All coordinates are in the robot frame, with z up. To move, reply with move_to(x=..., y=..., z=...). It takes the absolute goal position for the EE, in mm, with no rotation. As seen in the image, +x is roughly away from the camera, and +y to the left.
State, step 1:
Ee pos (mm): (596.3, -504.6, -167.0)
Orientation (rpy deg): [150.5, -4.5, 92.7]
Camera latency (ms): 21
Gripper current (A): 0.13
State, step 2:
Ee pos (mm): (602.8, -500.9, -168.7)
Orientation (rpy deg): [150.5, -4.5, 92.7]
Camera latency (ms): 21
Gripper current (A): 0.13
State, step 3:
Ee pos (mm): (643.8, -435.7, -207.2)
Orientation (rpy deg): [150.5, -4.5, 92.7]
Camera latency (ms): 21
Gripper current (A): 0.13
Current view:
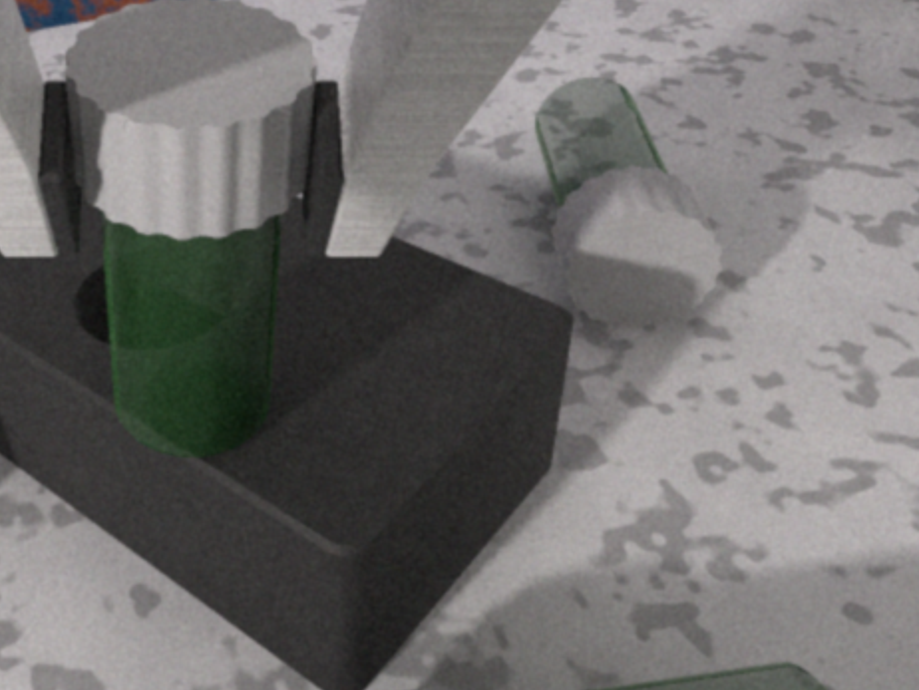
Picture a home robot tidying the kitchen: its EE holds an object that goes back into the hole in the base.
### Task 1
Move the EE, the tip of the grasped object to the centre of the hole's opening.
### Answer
move_to(x=667.6, y=-428.5, z=-208.4)
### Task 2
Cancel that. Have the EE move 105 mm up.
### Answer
move_to(x=643.8, y=-435.7, z=-102.2)
